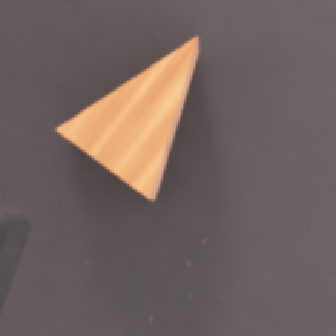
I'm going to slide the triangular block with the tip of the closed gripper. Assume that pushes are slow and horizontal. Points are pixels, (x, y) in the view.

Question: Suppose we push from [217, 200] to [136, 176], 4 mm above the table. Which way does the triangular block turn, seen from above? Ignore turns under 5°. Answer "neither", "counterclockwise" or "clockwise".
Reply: clockwise
